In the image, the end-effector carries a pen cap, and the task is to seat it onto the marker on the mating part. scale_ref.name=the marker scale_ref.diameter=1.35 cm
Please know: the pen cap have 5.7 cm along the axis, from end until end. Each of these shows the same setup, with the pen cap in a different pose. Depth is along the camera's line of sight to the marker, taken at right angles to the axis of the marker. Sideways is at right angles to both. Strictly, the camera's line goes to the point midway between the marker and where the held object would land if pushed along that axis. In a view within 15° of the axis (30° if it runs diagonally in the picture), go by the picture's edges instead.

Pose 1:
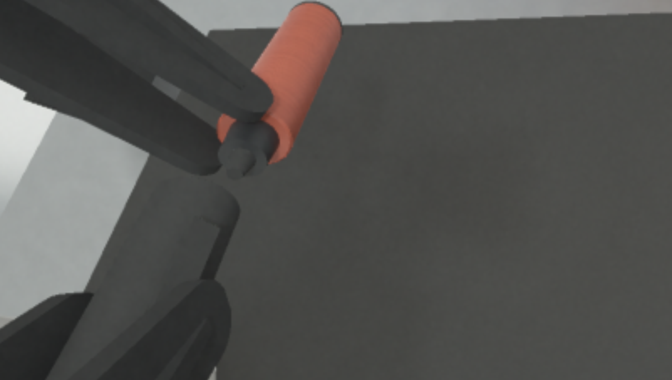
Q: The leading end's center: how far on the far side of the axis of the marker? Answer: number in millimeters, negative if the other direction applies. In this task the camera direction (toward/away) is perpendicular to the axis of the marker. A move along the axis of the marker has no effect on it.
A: -4.5

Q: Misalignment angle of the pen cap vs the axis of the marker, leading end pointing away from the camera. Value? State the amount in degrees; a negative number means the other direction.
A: -4.9
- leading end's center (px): (197, 203)
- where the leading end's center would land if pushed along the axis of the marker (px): (226, 155)
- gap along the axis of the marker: 17.8 mm

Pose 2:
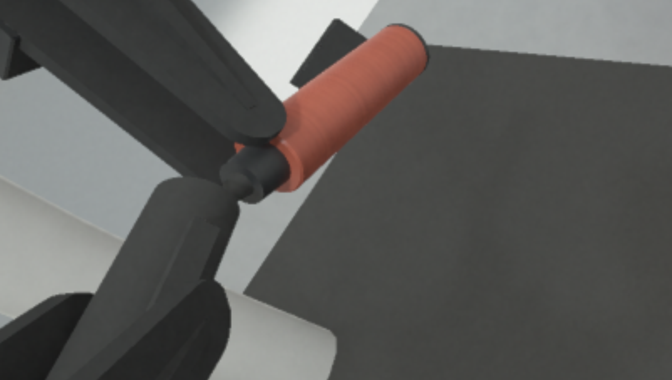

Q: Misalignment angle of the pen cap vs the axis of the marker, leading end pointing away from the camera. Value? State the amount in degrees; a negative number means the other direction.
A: 10.5
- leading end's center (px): (197, 203)
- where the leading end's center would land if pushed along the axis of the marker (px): (213, 191)
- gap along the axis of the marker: 4.8 mm

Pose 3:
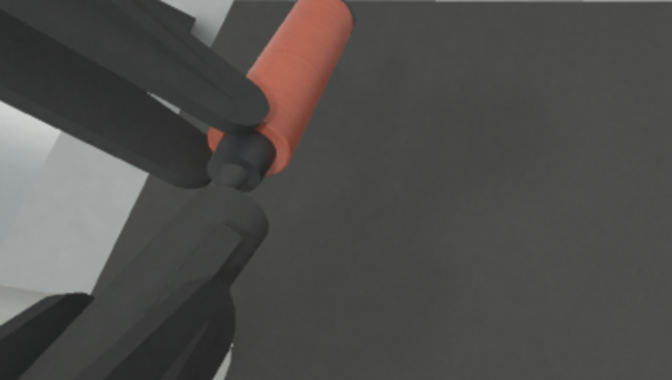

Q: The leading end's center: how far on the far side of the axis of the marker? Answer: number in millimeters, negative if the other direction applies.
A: 2.3

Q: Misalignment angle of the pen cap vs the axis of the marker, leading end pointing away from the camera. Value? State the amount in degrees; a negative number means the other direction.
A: 1.8
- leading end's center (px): (230, 216)
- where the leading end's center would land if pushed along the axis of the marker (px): (236, 205)
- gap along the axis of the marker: 3.4 mm

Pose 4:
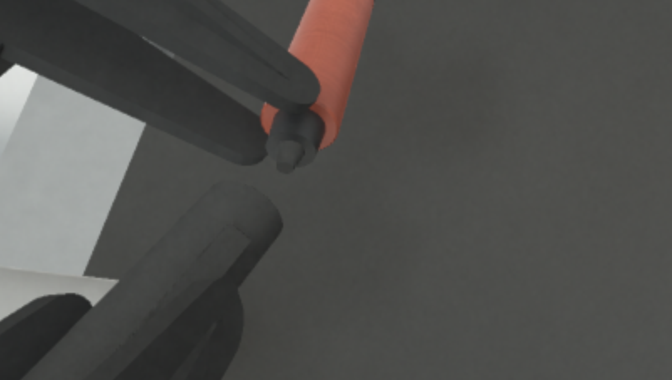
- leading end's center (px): (246, 210)
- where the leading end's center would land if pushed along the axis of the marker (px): (263, 167)
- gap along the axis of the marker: 14.1 mm

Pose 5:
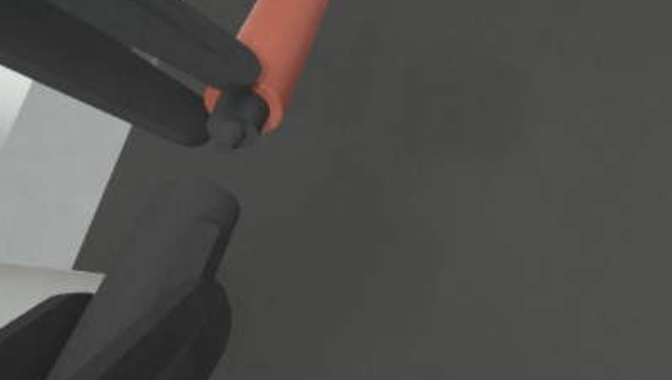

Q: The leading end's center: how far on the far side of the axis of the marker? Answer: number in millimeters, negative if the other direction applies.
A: 0.0

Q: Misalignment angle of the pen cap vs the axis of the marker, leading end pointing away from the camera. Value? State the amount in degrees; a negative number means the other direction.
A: 0.0
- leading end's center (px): (197, 203)
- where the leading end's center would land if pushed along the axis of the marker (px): (224, 148)
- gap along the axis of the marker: 18.4 mm

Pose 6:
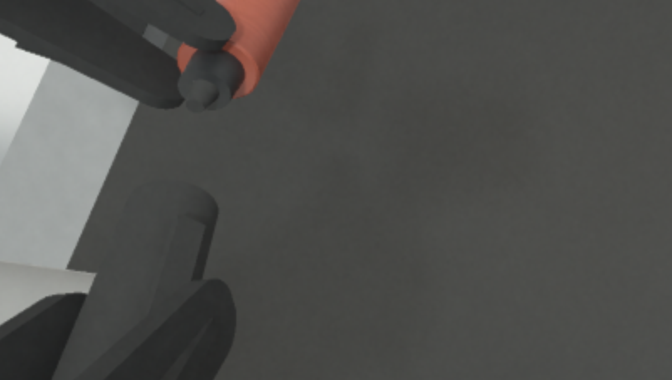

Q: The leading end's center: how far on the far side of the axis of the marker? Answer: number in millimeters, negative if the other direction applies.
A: 9.6

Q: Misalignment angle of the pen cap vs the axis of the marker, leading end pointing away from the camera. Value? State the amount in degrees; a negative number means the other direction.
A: 5.6
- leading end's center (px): (174, 208)
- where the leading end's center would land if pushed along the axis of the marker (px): (209, 143)
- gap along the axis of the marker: 22.1 mm

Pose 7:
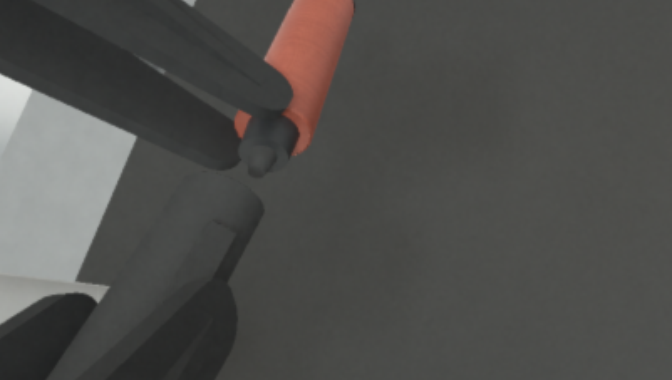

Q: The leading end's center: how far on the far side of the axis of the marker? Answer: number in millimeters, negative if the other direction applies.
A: -5.9

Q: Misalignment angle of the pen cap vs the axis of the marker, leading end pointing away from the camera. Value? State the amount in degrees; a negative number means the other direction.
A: -10.2
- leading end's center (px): (223, 197)
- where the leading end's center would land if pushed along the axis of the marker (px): (244, 151)
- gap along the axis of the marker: 15.3 mm

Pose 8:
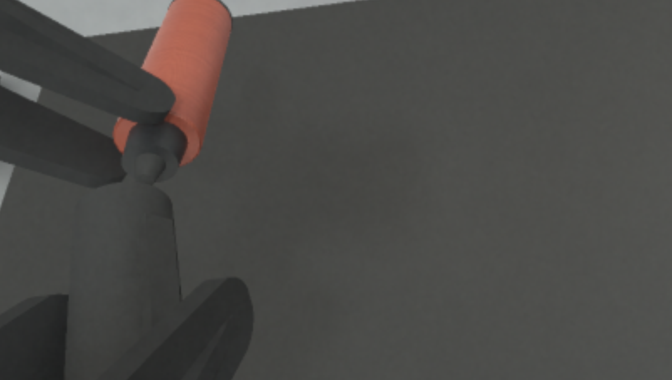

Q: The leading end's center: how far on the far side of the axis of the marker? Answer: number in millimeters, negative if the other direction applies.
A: -2.0
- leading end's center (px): (124, 211)
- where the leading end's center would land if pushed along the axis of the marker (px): (138, 172)
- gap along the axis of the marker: 13.2 mm
